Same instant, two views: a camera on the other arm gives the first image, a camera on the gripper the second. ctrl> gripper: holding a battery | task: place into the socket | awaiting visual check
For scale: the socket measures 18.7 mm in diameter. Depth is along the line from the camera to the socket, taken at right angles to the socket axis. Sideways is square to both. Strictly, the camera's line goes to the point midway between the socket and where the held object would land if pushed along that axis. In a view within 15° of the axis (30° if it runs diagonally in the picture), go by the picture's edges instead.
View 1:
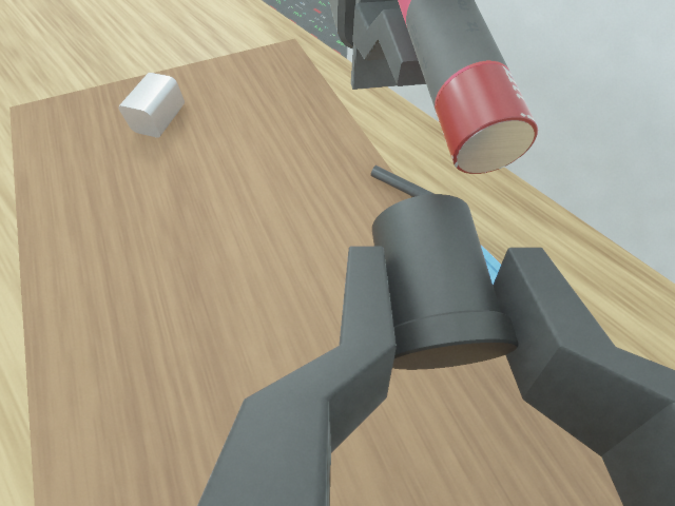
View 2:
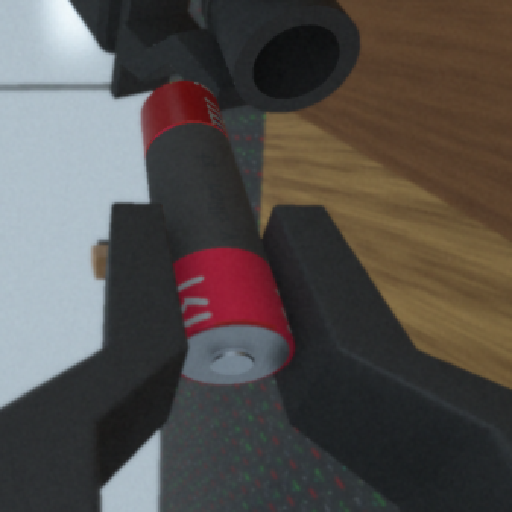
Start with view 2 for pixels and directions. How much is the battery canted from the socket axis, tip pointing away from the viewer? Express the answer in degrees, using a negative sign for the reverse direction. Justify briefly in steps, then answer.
Tip at [178, 113]
50 mm back along its center line: [213, 277]
If it were straight, that would be at [218, 286]
The difference has a component of 9.2 px toward the viewer
At about 3.55 px/mm, that's 9.2 / 3.55 = 2.6 mm
Its rear end leans asin(2.6 / 50) = 3° that way, so its tip points away from the viewer
=> 3
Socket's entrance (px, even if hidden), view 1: [420, 223]
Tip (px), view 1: [494, 149]
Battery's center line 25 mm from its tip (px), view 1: [463, 73]
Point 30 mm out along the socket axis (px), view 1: [402, 143]
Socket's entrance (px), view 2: [295, 64]
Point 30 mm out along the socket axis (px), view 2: [342, 148]
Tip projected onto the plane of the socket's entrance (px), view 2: [176, 106]
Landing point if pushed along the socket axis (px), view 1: [498, 160]
